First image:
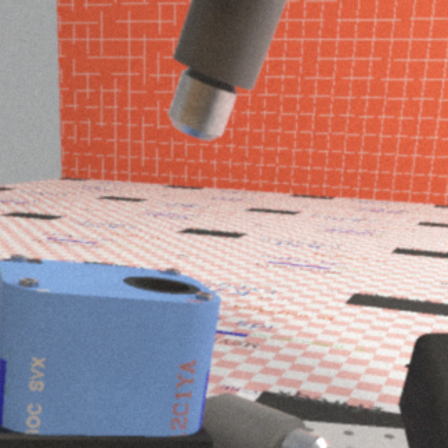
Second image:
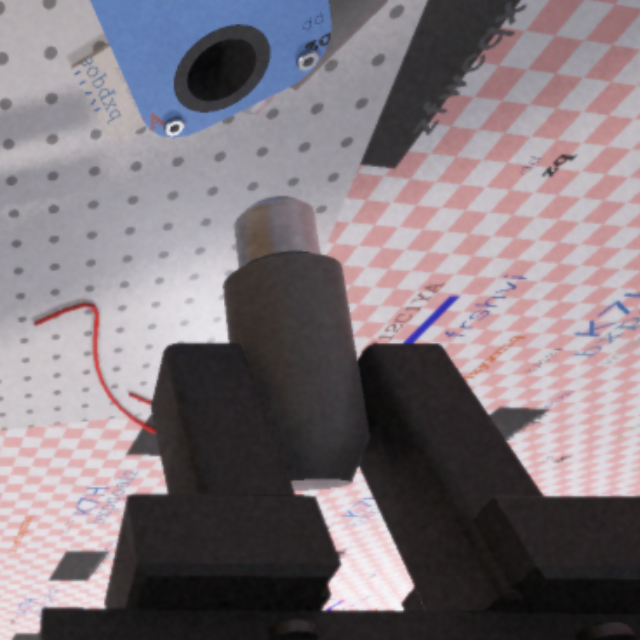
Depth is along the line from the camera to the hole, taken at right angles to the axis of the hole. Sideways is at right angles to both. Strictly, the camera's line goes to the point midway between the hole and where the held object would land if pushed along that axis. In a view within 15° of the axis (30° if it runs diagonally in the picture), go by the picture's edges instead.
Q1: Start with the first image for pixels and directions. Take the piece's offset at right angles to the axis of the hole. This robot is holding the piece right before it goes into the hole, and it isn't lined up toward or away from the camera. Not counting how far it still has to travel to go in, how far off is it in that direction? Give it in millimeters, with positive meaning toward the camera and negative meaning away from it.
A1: +2 mm

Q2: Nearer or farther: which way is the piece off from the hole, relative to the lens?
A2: Nearer

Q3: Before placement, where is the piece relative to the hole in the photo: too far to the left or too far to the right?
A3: It's too far to the right.

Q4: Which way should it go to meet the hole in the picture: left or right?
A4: Left

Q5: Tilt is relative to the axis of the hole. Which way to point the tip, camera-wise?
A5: Toward the camera.

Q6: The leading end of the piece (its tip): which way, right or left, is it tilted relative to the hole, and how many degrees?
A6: Left, 12.1°

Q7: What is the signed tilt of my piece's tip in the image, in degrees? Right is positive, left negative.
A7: -12.1°
